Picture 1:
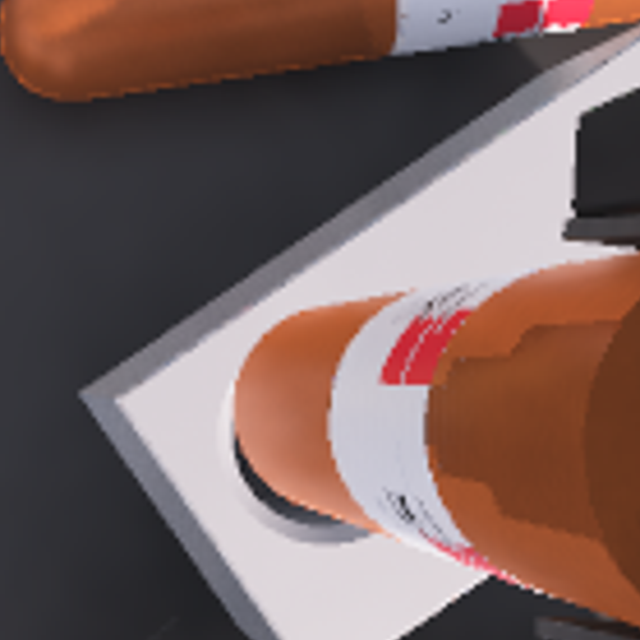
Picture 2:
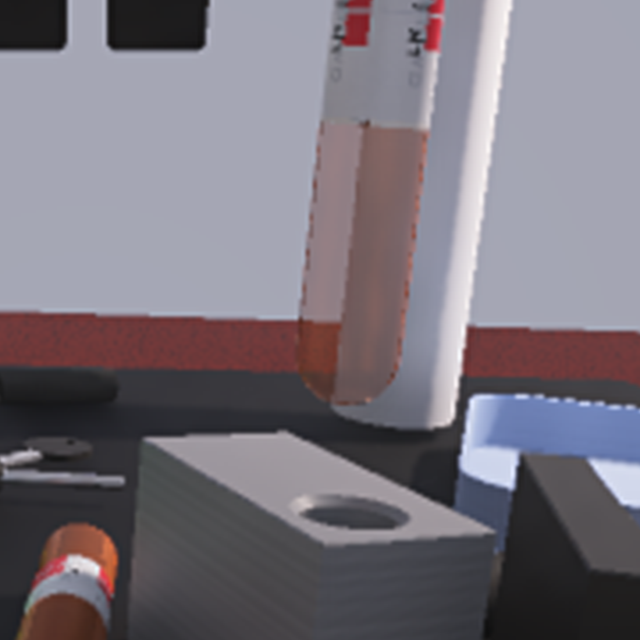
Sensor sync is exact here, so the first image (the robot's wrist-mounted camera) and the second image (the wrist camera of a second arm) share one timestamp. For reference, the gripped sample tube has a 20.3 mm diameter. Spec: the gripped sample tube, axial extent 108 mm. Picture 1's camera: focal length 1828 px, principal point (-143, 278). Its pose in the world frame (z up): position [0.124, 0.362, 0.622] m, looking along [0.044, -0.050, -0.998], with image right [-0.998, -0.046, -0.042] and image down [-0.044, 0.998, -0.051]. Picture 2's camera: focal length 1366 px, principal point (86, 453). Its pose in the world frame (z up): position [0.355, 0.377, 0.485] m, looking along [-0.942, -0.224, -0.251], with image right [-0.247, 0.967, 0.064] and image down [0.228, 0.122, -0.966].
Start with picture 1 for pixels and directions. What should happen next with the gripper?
Move the gripped sample tube 5.8 mm to the right and 4.0 mm toward the bottom of the picture. Then guide it straight in.
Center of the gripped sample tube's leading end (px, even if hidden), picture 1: (315, 406)
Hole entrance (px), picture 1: (324, 437)
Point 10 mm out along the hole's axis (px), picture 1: (343, 440)
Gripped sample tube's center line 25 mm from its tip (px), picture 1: (373, 411)
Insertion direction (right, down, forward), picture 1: [0.04, 0.05, 1.00]
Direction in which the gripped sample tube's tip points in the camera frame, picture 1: [0.04, 0.05, 1.00]
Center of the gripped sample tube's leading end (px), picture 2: (342, 403)
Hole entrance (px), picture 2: (349, 511)
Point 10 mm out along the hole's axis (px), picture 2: (355, 465)
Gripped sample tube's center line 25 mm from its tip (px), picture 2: (356, 278)
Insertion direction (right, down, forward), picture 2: [-0.06, 0.97, 0.25]
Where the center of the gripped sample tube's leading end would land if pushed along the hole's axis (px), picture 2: (329, 517)
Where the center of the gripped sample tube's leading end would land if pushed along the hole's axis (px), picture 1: (273, 402)

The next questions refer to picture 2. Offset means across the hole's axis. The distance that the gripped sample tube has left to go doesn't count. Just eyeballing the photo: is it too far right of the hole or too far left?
It's too far left.
